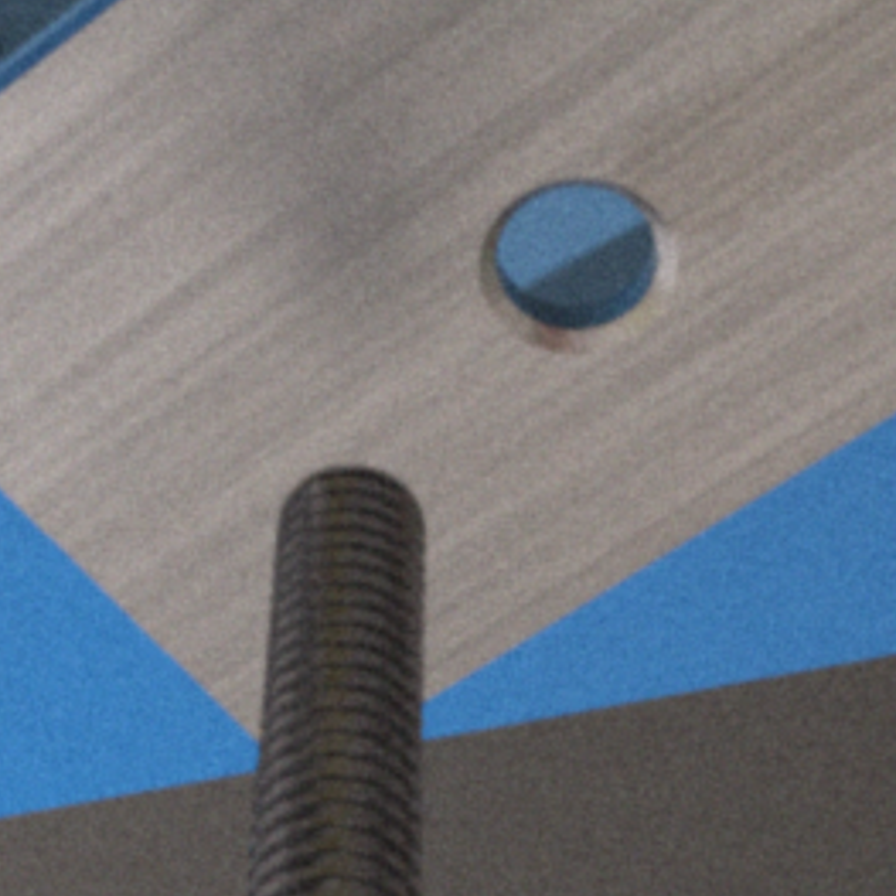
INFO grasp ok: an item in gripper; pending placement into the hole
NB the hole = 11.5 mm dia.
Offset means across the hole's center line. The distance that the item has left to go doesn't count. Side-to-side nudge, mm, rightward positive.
15.8 mm

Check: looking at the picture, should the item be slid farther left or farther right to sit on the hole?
Farther right

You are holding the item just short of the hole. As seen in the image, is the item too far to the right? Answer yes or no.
No

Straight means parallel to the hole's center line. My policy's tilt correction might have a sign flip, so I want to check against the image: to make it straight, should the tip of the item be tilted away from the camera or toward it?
The tip should be tilted away from the camera.

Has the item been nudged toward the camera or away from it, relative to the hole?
Away from it

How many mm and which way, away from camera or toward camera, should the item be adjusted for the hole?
8.2 mm toward the camera.
